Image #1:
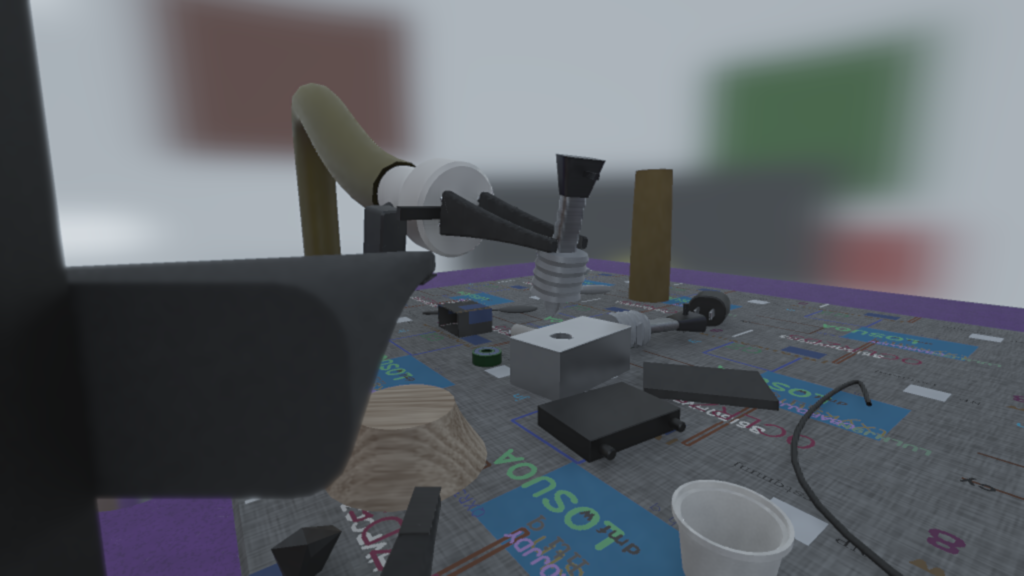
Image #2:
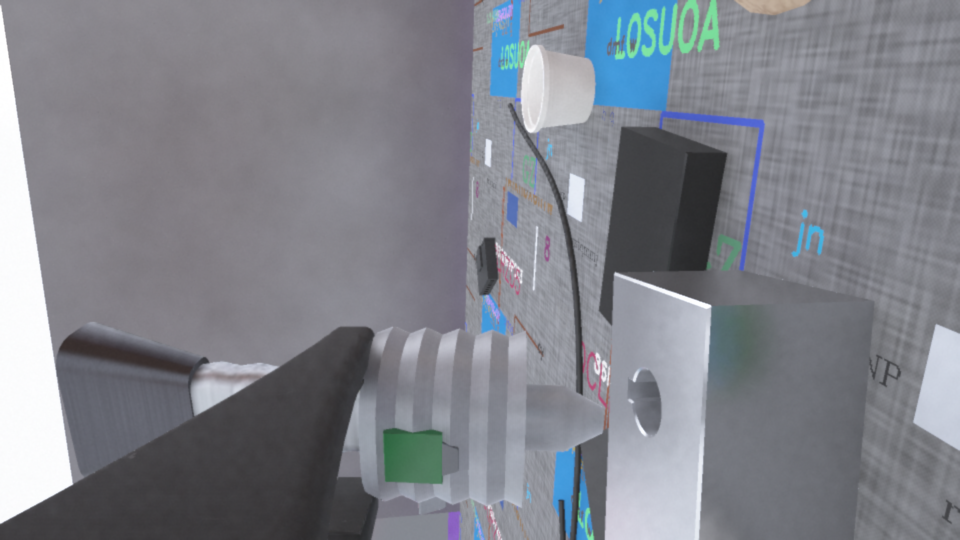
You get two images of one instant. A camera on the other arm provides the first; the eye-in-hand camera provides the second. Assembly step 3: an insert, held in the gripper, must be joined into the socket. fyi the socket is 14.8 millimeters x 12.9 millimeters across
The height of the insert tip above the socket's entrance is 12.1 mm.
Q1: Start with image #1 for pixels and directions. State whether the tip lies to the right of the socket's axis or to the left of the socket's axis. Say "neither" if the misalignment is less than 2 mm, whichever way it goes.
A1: left
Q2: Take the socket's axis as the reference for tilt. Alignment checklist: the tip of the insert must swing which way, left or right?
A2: right
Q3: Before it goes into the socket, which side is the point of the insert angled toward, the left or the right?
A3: It's angled toward the left.
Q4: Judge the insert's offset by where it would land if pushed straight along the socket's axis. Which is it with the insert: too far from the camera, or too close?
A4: Too far from the camera, 5.0 mm.
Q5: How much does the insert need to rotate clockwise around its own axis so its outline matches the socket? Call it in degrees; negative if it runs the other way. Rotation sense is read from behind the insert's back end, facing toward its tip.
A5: -12.5
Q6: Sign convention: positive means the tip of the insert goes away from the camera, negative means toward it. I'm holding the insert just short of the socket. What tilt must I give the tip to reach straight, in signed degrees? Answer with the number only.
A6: -9.5
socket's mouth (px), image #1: (560, 335)
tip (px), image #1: (551, 314)
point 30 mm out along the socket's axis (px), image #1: (561, 287)
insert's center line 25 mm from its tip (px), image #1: (558, 276)
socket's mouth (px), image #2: (645, 402)
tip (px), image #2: (601, 419)
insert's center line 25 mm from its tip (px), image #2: (464, 414)
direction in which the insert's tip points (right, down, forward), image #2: [1.00, 0.03, -0.05]
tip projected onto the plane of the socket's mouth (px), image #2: (663, 415)
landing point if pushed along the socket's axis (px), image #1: (551, 333)
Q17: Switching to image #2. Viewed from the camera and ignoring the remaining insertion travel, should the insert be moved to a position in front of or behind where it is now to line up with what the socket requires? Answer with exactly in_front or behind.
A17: behind
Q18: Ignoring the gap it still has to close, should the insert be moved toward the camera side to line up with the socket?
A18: No
